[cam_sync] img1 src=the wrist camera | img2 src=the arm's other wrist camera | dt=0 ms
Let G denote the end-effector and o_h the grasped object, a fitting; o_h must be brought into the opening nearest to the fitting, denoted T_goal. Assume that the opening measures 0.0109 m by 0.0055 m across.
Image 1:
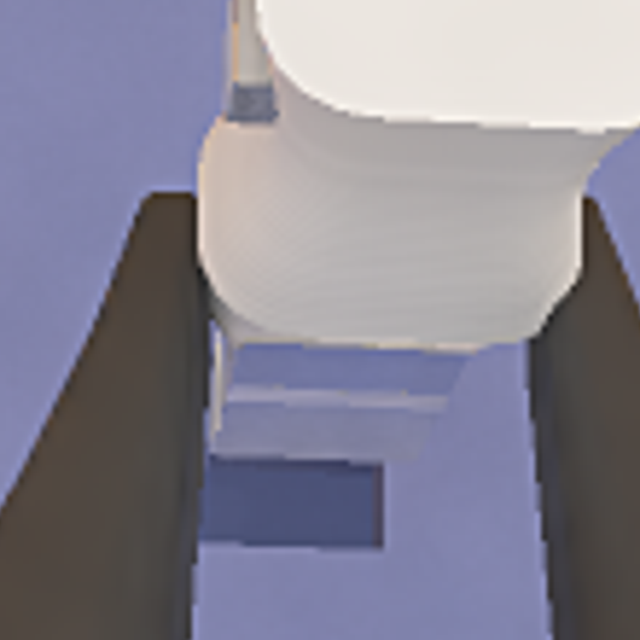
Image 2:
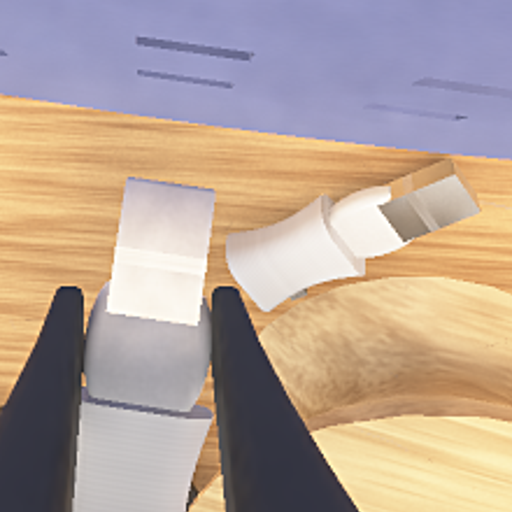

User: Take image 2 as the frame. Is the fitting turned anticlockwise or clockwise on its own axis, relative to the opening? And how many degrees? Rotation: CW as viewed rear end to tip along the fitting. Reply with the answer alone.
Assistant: 0°
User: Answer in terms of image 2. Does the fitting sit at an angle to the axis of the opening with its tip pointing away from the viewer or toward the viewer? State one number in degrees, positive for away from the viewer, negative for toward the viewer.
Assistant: 0
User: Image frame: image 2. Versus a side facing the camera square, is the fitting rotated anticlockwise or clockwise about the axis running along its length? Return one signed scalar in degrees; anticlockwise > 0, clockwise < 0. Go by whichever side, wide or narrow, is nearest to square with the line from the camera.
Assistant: -1
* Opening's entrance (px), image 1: (281, 494)
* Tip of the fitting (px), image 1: (312, 414)
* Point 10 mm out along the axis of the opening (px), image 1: (306, 427)
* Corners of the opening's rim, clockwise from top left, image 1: (179, 438), (383, 447), (385, 551), (176, 542)
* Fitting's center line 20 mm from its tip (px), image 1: (374, 252)
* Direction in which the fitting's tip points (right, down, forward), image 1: [-0.15, 0.59, 0.80]
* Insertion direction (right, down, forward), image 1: [-0.14, 0.59, 0.79]
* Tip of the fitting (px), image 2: (171, 183)
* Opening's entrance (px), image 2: (185, 79)
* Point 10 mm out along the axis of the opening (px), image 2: (173, 165)
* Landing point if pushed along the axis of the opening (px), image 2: (185, 79)
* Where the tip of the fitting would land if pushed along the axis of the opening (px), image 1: (281, 495)
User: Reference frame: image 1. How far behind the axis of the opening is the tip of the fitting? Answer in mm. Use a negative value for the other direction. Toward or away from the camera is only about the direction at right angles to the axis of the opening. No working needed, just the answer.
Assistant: -0.1
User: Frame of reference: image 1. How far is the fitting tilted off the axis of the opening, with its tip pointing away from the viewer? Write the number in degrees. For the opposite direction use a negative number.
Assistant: 0
